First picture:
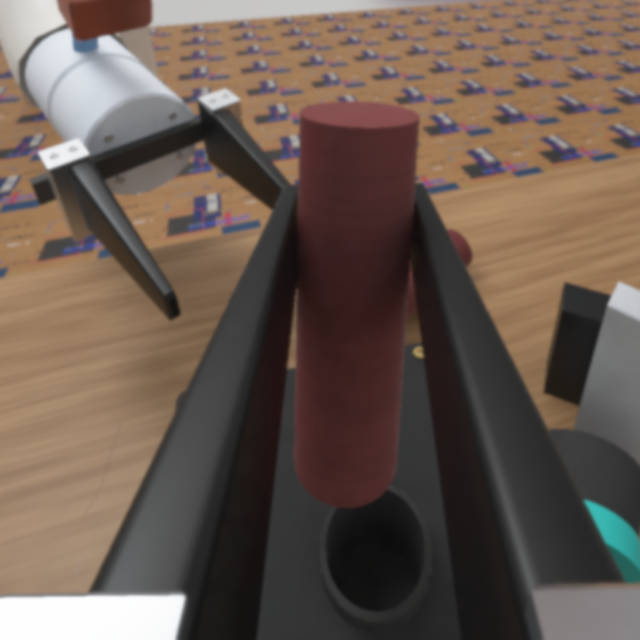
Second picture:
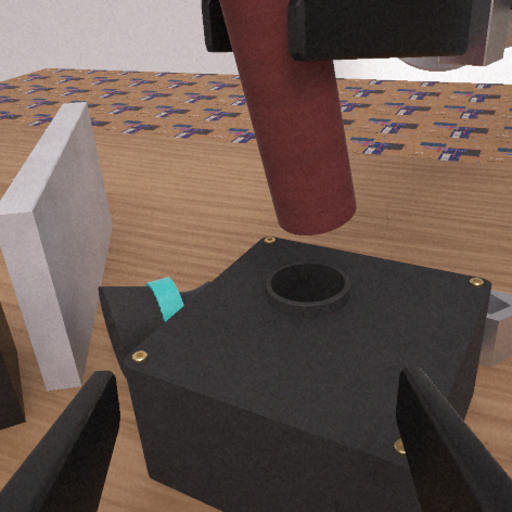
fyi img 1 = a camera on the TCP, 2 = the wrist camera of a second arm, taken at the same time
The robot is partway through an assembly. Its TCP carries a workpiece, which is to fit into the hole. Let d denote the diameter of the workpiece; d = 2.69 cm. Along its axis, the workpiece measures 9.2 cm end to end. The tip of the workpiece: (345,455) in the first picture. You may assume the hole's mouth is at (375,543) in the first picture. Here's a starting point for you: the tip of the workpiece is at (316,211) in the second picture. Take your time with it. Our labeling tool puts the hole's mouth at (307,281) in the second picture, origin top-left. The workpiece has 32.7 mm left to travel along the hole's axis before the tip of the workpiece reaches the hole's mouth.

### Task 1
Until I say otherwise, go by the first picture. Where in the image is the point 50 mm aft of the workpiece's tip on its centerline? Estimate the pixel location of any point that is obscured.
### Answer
(352,283)
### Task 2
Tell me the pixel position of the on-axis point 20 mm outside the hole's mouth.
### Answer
(375,502)
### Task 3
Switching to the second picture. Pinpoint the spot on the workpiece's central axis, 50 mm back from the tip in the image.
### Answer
(285,66)
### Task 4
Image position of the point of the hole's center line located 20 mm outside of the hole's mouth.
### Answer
(306,234)
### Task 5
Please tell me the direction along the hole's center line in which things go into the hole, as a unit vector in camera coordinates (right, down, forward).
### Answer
[0.06, 0.86, 0.50]
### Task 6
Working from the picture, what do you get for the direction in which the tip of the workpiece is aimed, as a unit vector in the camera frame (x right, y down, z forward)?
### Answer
[0.23, 0.76, 0.60]
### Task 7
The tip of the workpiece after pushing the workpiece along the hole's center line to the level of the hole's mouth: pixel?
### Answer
(317,293)
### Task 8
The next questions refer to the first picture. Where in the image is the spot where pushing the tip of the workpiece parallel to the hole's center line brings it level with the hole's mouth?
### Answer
(347,525)
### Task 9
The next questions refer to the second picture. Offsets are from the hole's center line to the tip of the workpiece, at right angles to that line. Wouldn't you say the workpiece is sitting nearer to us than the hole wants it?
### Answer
Yes
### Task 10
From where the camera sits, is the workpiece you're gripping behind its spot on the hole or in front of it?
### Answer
In front
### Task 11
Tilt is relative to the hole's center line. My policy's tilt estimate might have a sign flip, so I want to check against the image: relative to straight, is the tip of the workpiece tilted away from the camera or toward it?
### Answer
The tip is tilted away from the camera.
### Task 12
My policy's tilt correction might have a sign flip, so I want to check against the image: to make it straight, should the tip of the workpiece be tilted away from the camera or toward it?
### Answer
The tip should be tilted toward the camera.
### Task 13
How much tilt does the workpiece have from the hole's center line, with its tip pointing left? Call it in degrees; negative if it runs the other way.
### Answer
-9.7
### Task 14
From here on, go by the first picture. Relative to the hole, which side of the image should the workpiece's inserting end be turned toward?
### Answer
Right
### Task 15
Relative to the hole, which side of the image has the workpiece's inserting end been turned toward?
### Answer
Left
